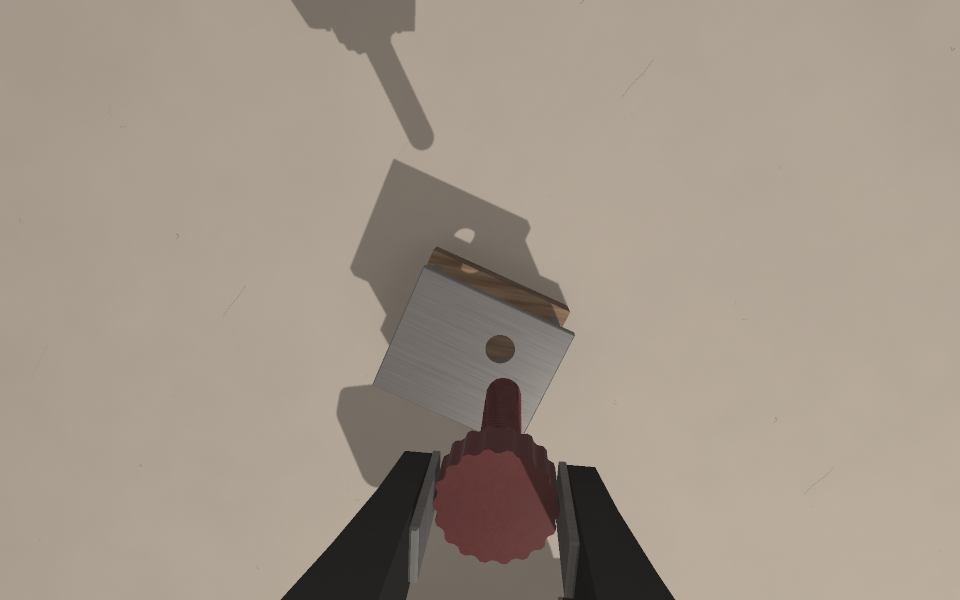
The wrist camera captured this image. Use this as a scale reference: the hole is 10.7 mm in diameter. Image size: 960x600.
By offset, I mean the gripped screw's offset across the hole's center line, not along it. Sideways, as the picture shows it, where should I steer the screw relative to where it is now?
Further left
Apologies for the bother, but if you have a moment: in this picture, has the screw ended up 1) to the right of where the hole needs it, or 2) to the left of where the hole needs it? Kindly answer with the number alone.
1
